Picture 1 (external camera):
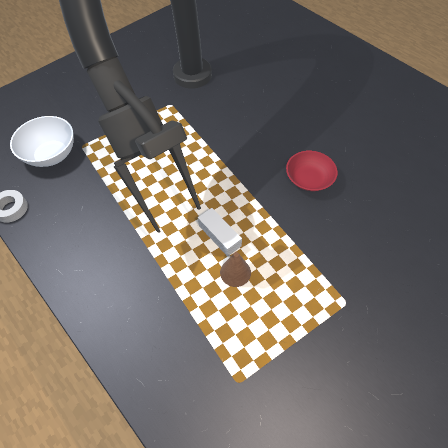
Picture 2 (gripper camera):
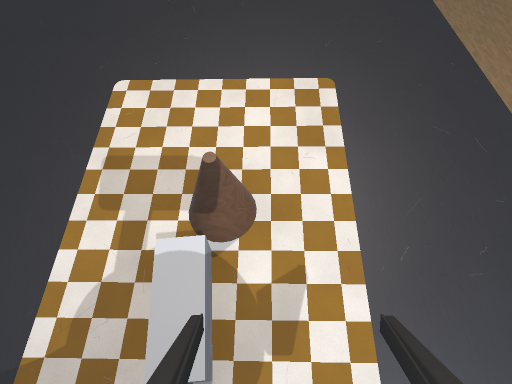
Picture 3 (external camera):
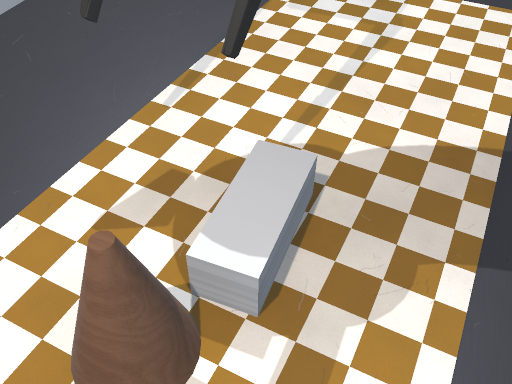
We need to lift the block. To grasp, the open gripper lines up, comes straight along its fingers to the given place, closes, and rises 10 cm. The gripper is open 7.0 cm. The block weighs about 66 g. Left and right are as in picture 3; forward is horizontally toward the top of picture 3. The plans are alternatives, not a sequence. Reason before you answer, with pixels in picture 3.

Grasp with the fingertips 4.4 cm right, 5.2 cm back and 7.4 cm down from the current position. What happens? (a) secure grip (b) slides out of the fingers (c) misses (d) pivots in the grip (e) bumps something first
Open fingertips: (189, 212) and (323, 264)
Their height above the table: 1.0 cm
Way in: clear.
The fingers overlap it by 2.6 cm from their tips.
Width at the pads: 3.3 cm
Once gripped, the pads press on it head-on.
Weight: about 66 g
Center of mass: (258, 220)
The pads can hold that.
Answer: a

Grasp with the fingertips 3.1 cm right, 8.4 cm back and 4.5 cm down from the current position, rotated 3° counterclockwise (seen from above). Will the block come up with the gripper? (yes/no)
Open fingertips: (141, 223) and (306, 281)
Their height above the table: 3.9 cm
Way in: clear.
Between the pads: nothing. They close 1.3 cm to the side of it.
Answer: no

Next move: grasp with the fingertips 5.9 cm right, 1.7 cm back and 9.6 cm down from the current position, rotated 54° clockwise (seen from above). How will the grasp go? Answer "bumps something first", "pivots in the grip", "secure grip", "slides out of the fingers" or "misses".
Open fingertips: (269, 172) and (295, 264)
Their height above the table: -1.1 cm
Way in: a finger hits the table at (292, 154).
Answer: bumps something first

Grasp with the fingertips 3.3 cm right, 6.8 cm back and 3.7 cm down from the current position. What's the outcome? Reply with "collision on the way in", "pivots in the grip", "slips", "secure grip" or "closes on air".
Open fingertips: (152, 178) and (308, 236)
Their height above the table: 4.7 cm
Way in: clear.
Between the pads: nothing. They close 2.2 cm short of it.
Answer: closes on air
